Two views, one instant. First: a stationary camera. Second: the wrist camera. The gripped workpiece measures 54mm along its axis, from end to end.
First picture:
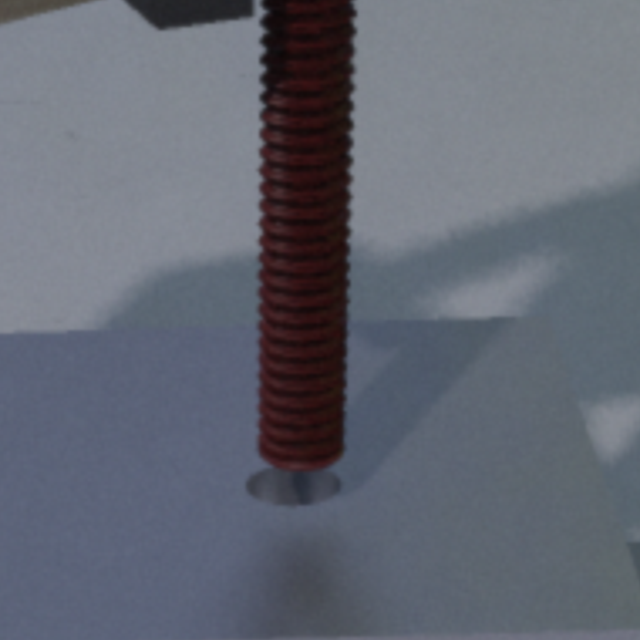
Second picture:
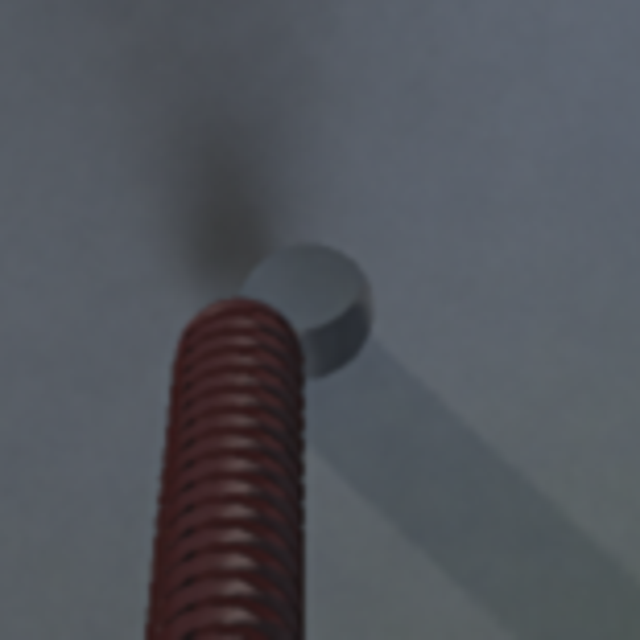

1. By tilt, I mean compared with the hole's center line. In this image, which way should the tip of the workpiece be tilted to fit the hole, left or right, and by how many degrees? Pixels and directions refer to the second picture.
Left, 3.6 degrees
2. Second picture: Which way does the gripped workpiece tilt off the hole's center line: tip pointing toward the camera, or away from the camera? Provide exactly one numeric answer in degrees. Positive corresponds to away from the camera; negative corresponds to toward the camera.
0.3
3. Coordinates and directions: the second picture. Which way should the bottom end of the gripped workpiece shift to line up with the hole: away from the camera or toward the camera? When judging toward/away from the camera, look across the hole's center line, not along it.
Away
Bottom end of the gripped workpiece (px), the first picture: [301, 452]
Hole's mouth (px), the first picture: [293, 485]
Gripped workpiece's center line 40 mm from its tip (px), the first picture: [308, 18]
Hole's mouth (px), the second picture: [305, 312]
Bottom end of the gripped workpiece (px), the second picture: [239, 357]
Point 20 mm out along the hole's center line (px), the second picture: [330, 566]
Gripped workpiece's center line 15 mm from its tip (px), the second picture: [228, 557]
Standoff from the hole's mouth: 5 mm
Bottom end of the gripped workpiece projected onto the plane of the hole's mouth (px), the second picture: [236, 299]
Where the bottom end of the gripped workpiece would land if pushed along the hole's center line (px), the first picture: [301, 506]
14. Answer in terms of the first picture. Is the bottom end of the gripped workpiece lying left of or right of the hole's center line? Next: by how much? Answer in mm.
Right, 1 mm
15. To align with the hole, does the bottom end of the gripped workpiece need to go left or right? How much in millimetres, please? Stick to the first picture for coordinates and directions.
Left, 1 mm
